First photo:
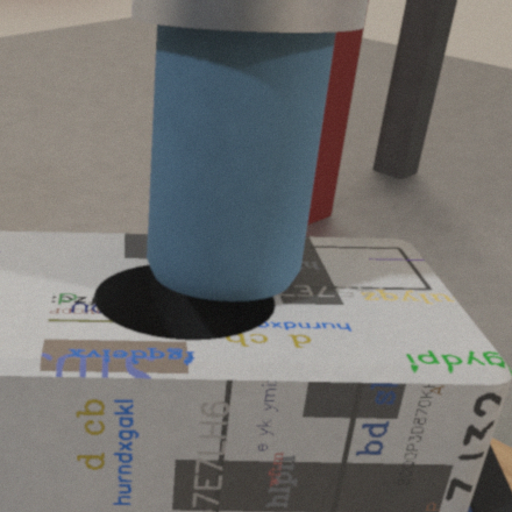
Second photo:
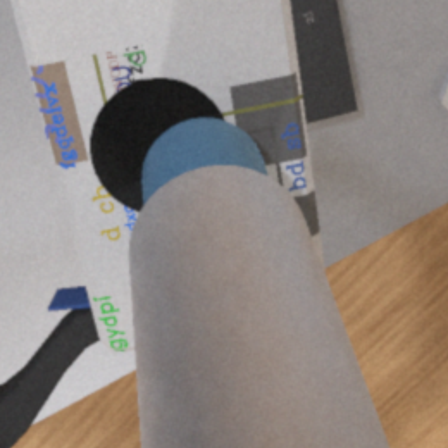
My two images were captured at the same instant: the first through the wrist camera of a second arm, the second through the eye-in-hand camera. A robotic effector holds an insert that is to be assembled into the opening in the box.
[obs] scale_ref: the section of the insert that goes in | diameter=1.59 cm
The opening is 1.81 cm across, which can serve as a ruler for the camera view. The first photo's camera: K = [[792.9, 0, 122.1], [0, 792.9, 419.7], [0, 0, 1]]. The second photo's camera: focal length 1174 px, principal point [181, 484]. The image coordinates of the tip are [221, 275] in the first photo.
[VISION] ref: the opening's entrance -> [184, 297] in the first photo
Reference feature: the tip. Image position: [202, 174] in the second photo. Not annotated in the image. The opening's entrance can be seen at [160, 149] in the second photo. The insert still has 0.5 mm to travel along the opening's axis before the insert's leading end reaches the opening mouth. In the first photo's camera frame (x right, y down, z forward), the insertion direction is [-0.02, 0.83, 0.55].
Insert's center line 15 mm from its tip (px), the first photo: [236, 124]
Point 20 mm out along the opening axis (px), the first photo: [197, 84]
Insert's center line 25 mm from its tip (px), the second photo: [220, 257]
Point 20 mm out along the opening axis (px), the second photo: [160, 211]
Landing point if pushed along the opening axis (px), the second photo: [202, 172]
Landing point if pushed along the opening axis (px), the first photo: [221, 279]
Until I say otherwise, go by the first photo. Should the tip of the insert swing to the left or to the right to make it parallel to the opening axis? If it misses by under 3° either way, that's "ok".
ok
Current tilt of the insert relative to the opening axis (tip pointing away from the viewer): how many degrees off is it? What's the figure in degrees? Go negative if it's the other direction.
-3
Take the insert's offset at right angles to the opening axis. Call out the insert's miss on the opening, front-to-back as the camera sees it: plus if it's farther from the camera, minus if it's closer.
+5.1 mm
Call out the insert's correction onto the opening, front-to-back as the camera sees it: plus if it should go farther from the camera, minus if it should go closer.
-5.1 mm
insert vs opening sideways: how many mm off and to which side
3.6 mm, right
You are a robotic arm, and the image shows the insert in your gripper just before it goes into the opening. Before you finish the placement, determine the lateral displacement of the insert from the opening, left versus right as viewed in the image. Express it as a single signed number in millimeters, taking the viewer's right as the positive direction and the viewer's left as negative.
+3.6 mm
